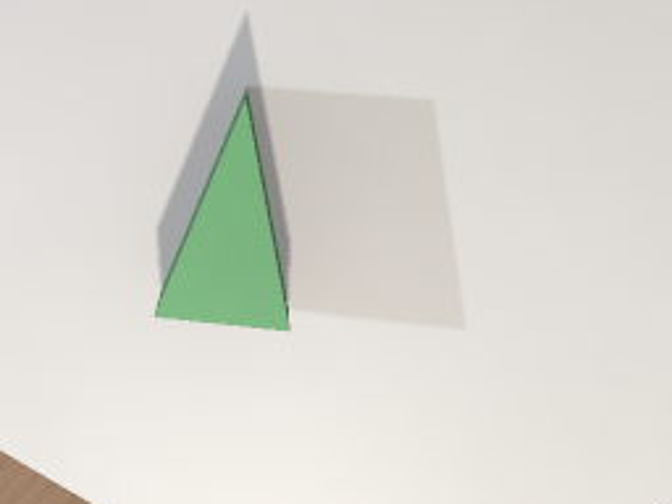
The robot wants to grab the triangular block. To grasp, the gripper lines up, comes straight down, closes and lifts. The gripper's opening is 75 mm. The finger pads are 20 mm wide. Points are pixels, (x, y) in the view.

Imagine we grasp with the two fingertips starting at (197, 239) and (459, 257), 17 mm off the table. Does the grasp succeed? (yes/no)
no
